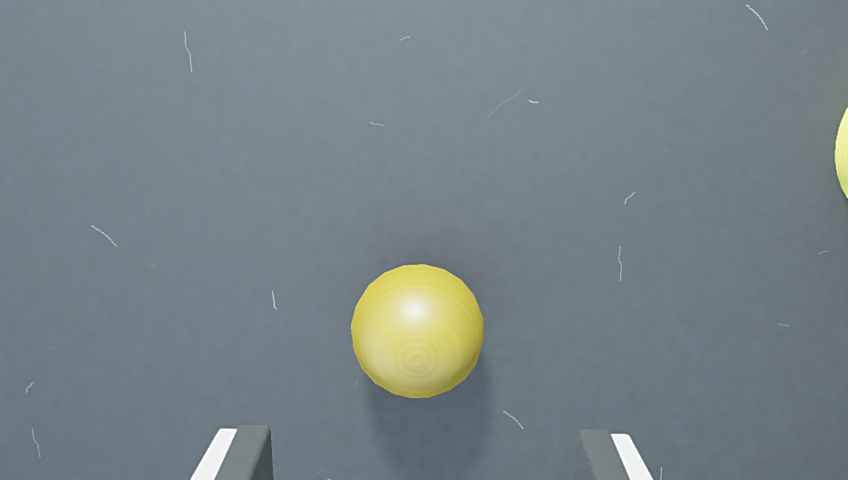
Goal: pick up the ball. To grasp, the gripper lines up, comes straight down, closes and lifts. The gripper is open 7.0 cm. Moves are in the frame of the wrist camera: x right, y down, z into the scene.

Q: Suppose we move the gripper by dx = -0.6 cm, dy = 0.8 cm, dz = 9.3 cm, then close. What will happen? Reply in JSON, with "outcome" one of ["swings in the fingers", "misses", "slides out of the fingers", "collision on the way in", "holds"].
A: {"outcome": "slides out of the fingers"}

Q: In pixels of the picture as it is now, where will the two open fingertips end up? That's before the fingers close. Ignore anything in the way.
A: [309, 407] and [505, 409]

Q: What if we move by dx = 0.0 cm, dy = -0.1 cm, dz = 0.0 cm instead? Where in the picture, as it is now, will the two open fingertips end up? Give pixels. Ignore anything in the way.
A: [273, 462] and [573, 466]
